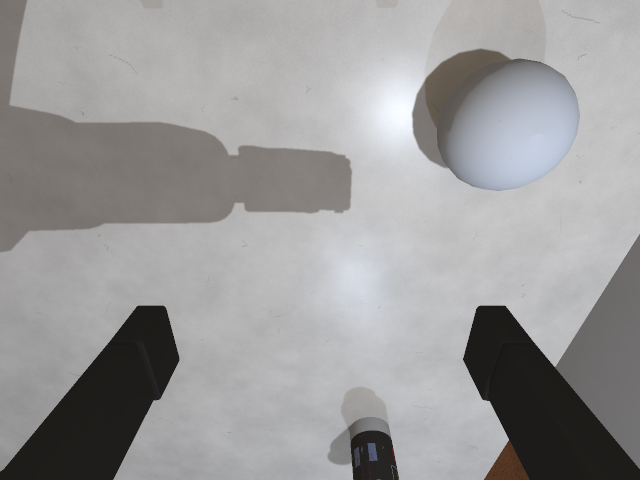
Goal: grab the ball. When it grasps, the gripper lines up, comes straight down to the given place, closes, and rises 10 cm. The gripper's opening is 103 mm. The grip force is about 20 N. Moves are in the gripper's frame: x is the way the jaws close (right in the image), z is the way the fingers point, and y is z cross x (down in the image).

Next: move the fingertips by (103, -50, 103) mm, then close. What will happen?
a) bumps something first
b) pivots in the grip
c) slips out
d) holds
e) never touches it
d

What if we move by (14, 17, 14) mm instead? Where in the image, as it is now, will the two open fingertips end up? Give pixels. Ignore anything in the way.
(229, 341) and (481, 341)

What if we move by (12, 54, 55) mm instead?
(252, 338) and (432, 338)

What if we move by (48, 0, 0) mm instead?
(311, 334) and (607, 334)

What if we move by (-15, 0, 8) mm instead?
(143, 317) and (420, 318)
